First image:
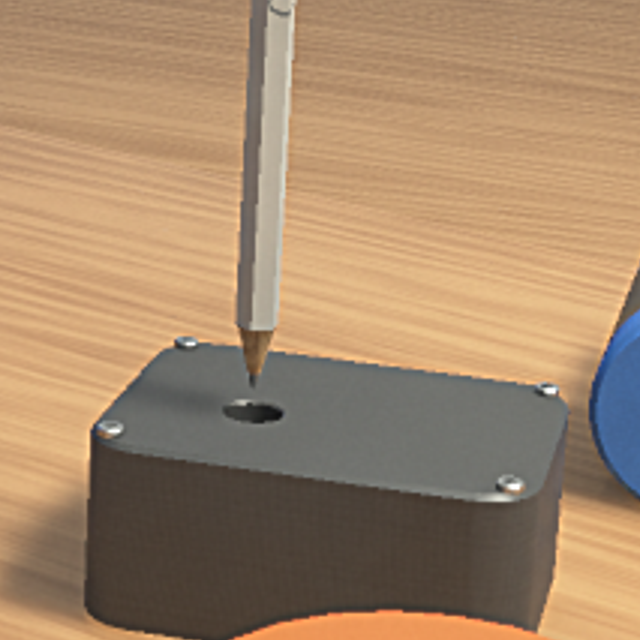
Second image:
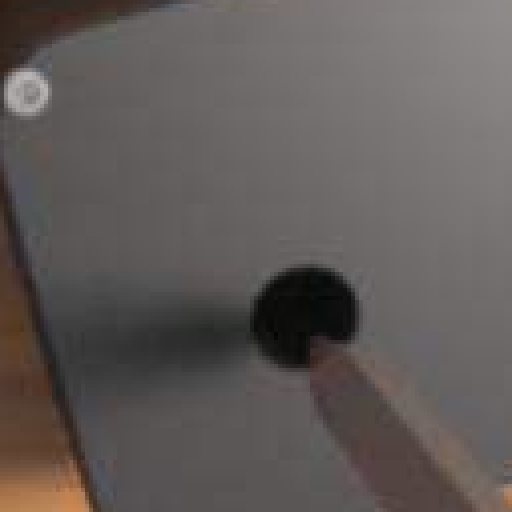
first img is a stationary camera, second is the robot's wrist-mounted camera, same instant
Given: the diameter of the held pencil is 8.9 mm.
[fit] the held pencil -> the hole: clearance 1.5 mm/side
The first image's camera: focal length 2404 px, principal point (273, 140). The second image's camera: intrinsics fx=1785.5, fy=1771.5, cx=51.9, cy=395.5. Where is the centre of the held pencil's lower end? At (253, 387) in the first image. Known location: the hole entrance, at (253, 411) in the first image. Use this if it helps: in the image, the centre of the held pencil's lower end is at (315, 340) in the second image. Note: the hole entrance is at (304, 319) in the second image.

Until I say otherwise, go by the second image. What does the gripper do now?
It's lined up and straight, so push it straight in.

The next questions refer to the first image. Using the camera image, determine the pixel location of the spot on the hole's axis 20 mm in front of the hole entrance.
(258, 317)

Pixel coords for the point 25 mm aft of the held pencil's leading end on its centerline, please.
(259, 268)

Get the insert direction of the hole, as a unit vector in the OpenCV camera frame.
[-0.05, 0.97, 0.24]

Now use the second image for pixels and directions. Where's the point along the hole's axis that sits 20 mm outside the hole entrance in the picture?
(351, 379)

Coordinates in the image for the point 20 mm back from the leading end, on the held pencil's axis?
(365, 404)

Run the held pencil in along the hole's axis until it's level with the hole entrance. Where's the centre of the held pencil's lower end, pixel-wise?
(304, 325)

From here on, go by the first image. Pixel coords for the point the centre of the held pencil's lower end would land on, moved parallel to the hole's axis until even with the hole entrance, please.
(251, 412)
